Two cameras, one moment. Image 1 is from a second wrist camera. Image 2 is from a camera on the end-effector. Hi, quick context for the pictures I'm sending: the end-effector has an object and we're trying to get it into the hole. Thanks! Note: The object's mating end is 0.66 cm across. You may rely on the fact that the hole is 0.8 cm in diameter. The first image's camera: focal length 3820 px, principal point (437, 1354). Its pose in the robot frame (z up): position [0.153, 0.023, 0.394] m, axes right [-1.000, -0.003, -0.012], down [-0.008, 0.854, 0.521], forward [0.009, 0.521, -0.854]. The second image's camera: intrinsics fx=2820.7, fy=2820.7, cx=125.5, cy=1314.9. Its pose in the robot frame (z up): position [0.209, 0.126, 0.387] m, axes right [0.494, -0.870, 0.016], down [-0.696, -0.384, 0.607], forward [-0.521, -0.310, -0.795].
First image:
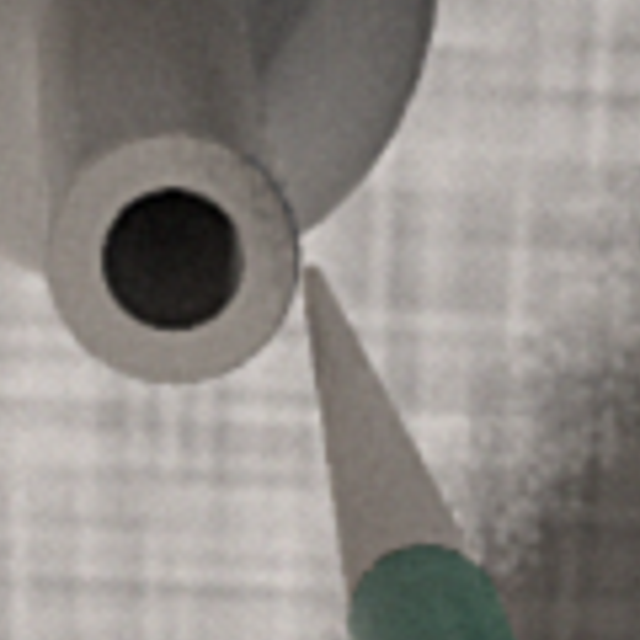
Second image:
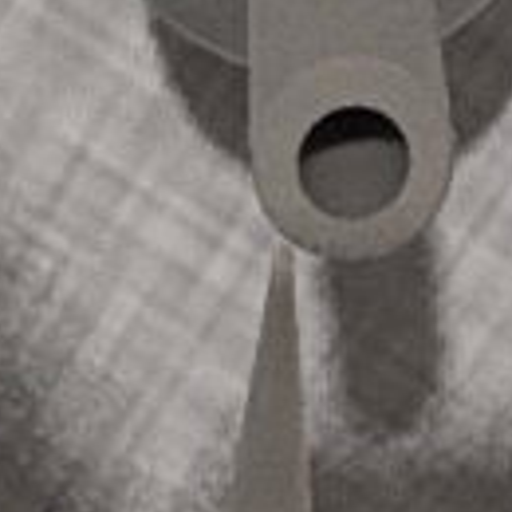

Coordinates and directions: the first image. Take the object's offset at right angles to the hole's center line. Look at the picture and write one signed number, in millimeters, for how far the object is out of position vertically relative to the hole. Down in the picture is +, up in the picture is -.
+1.0 mm

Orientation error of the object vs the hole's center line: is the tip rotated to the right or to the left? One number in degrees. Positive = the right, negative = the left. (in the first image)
-1.4

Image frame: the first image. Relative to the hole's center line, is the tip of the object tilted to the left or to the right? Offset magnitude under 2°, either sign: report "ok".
ok

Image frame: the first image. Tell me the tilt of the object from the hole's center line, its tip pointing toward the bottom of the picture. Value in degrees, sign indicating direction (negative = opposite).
-1.8
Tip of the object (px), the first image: (311, 275)
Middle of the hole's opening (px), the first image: (173, 260)
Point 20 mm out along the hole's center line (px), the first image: (188, 360)
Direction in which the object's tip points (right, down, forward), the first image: [-0.12, -0.53, 0.84]
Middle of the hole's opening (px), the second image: (353, 163)
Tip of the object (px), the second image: (283, 250)
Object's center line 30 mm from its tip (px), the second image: (272, 446)
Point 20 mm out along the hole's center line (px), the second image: (363, 283)
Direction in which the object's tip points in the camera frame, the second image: [0.06, -0.69, 0.72]
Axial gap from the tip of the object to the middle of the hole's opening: 0.2 mm
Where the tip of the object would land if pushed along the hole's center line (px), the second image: (283, 249)
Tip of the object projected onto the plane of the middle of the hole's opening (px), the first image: (311, 275)

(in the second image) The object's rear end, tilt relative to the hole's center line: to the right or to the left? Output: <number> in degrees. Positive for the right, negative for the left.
-2.3

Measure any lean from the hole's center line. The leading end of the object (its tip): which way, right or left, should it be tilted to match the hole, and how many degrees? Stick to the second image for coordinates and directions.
Left, 2.3°
